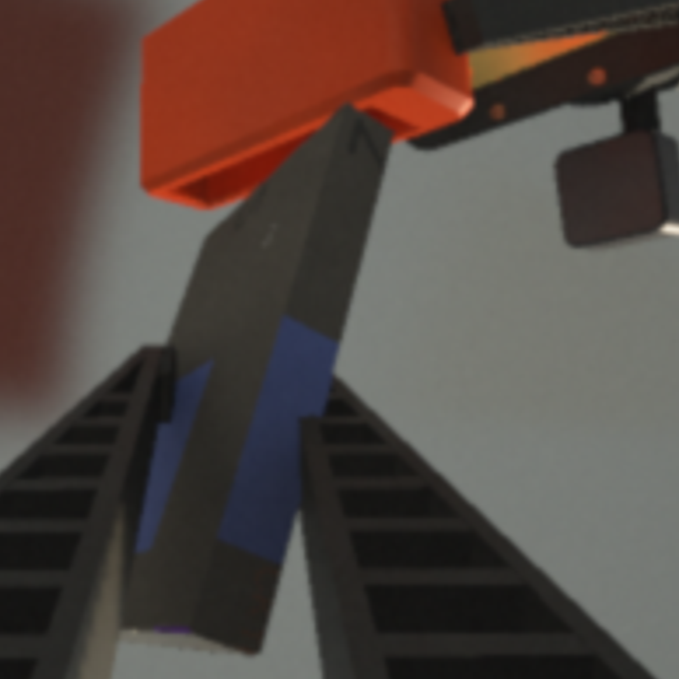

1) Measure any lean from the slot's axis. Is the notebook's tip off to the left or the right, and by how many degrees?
The right, 15°
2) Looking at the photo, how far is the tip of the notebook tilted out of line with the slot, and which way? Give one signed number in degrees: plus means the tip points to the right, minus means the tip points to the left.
15°
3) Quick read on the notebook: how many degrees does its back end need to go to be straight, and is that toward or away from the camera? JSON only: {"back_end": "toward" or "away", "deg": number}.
{"back_end": "away", "deg": 19}
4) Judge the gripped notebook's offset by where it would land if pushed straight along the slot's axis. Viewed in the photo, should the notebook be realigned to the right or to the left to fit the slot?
Left
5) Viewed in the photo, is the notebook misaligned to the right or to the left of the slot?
Right
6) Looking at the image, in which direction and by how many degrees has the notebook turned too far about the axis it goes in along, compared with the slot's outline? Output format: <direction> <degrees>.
counterclockwise 17
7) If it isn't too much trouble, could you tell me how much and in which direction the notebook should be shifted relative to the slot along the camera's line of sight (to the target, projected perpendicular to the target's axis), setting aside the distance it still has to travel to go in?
9.7 mm away from the camera
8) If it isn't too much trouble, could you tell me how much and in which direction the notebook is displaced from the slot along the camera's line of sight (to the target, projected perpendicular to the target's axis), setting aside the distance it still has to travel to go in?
9.7 mm toward the camera
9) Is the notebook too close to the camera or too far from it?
Too close
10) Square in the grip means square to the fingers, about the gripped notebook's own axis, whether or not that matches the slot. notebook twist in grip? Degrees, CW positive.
+27°
